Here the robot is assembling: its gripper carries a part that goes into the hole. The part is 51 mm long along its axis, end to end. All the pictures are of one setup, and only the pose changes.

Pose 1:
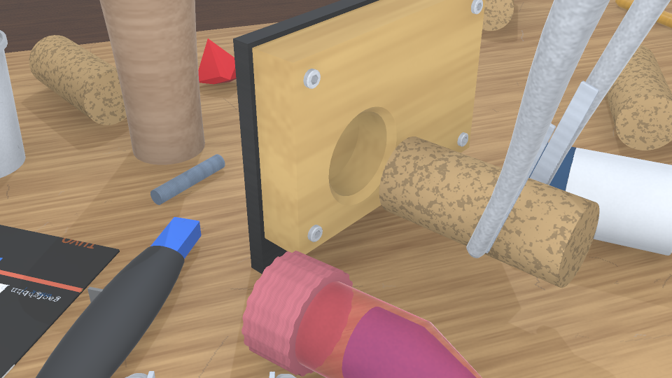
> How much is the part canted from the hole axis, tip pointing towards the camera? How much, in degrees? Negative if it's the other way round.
2

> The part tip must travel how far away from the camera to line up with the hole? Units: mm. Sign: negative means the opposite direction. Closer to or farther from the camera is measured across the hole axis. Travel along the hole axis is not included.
-8
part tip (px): [402, 174]
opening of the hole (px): [364, 156]
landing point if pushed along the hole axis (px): [378, 163]
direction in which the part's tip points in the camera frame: [-0.77, -0.34, 0.54]

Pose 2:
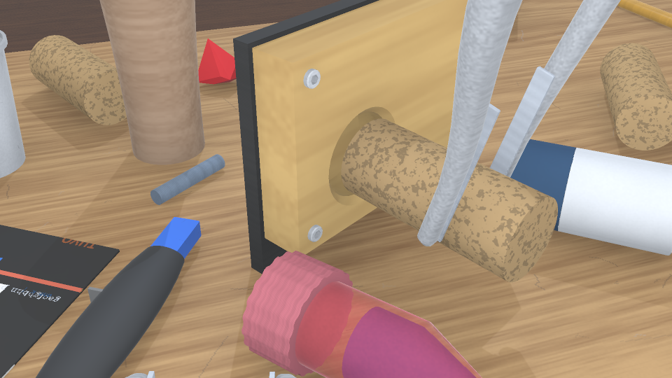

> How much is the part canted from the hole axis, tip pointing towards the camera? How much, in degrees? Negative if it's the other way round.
-2

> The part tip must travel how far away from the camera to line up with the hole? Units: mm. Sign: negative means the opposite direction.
0
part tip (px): [369, 156]
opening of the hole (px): [364, 156]
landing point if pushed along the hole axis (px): [365, 154]
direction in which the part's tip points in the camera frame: [-0.70, -0.40, 0.59]
